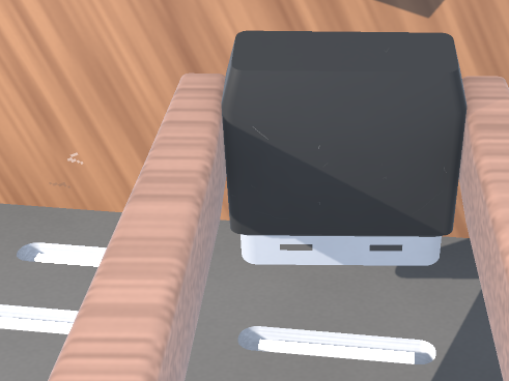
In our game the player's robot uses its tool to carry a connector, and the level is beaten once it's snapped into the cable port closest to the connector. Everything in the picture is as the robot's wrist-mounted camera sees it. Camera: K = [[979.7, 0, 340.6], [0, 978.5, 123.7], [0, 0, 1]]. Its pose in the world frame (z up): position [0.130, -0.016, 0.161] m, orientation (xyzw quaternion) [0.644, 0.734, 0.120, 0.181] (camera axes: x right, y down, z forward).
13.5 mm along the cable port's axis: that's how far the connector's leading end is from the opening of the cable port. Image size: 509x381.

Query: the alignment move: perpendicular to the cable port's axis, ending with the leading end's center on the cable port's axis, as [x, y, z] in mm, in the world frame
[0.0, 0.1, 4.7]

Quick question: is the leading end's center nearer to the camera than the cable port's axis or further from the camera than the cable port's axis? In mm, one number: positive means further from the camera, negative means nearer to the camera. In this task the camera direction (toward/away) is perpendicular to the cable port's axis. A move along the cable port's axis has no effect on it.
4.7

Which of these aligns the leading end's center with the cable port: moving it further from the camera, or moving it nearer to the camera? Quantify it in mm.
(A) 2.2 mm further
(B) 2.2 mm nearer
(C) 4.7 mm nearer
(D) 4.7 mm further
C

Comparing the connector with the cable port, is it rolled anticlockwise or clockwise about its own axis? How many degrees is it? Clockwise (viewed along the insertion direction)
7° anticlockwise

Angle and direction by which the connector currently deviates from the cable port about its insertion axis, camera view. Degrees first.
7° counterclockwise

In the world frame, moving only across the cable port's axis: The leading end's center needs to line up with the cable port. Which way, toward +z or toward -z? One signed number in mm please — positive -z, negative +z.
-4.7

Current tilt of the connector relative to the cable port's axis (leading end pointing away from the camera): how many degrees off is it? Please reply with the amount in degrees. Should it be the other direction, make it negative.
13

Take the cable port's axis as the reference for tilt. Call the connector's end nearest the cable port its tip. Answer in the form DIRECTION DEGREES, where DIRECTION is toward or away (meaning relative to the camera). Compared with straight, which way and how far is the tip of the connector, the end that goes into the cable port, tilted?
away 13
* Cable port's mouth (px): [336, 344]
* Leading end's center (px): [340, 252]
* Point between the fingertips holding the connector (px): [343, 113]
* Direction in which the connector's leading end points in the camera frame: [-0.02, 0.80, 0.60]
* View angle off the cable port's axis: 53°
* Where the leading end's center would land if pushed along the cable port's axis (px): [338, 326]
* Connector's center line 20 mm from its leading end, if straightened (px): [343, 132]
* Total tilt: 13°
